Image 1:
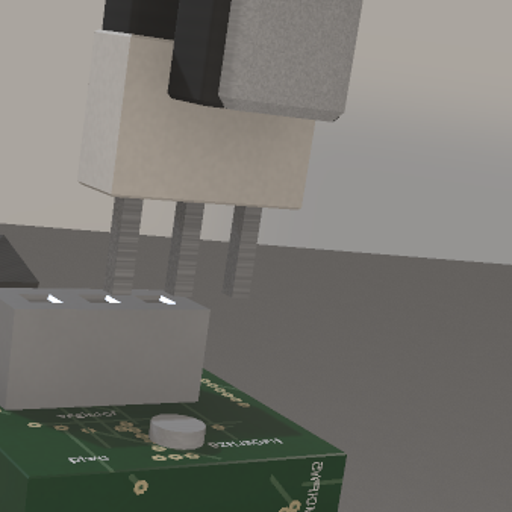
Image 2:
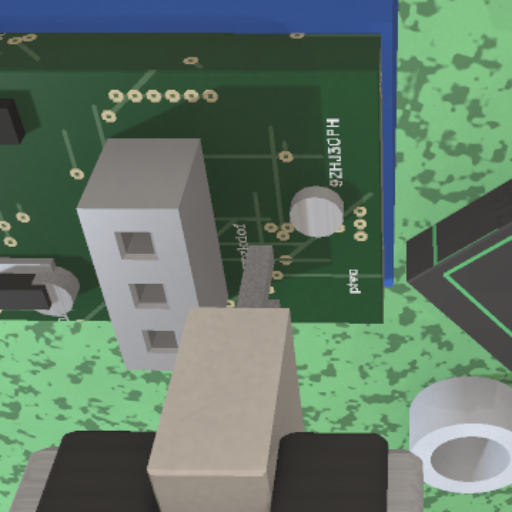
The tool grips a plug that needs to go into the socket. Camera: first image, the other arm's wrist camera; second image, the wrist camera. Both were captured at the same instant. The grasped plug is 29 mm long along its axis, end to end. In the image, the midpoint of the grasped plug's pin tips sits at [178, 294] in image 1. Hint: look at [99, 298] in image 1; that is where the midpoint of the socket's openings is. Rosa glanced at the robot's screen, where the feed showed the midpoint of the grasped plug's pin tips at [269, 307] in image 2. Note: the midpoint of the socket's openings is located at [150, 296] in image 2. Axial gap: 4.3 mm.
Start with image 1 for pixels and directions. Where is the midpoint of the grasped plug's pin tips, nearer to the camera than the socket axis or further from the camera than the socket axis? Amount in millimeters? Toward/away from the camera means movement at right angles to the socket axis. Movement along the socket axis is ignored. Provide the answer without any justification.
12 mm nearer

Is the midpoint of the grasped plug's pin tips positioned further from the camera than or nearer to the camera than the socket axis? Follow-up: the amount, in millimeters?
12 mm nearer

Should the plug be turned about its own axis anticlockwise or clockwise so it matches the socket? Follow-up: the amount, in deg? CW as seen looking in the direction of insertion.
0.3 degrees clockwise

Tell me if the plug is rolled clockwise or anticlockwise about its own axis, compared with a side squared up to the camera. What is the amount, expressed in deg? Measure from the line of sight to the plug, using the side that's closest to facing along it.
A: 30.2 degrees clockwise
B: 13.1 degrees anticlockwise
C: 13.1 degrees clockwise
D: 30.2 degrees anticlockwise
D
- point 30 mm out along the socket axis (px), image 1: [125, 59]
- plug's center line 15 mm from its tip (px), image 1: [195, 167]
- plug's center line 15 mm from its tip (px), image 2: [250, 422]
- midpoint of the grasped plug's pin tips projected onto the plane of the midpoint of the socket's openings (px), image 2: [274, 279]
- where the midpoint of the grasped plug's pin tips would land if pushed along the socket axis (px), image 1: [173, 329]

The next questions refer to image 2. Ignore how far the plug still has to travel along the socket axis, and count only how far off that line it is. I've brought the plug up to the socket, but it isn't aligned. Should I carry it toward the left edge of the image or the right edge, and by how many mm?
The left edge, 13 mm

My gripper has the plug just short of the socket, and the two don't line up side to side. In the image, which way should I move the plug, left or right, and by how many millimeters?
Left, 13 mm
